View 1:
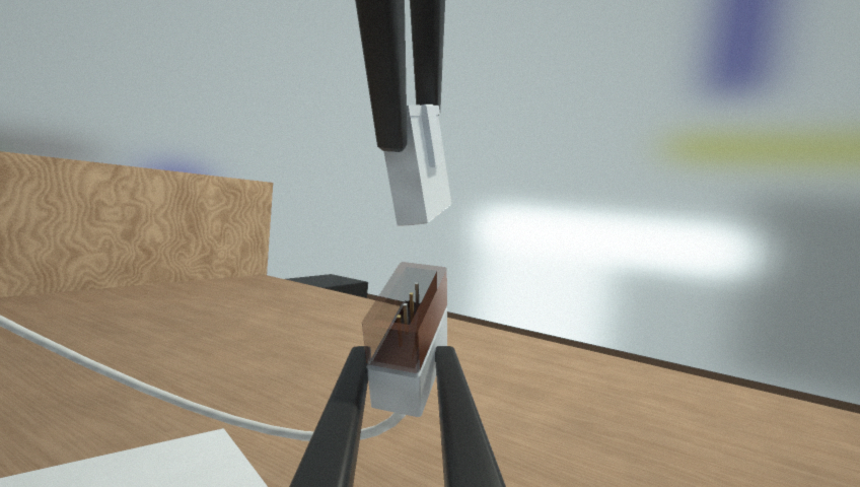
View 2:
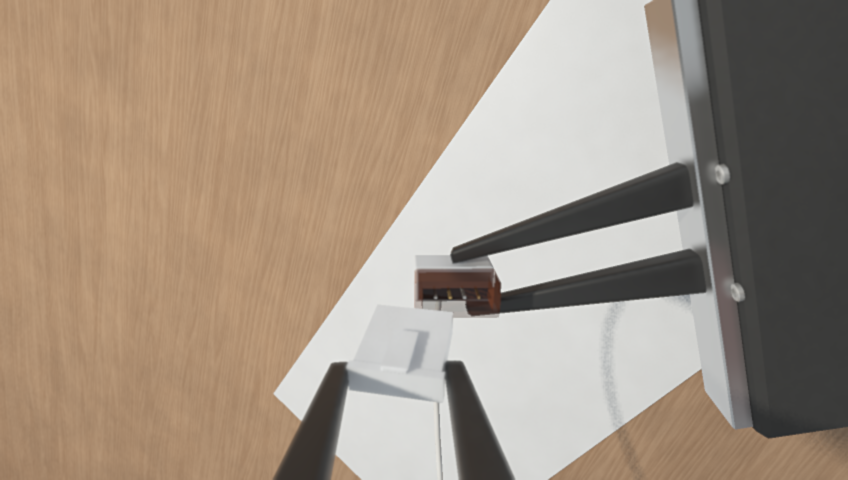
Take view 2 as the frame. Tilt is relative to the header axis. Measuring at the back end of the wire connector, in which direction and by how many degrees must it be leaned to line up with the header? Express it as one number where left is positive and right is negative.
-14°
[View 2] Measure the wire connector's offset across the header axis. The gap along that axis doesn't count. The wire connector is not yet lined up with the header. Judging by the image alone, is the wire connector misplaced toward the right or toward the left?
Toward the left
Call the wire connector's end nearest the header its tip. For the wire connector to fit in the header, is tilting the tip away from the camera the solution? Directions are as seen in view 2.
Yes
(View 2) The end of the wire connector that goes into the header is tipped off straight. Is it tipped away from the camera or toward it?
toward
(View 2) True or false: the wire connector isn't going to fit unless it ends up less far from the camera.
False
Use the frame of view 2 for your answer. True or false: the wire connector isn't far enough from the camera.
True
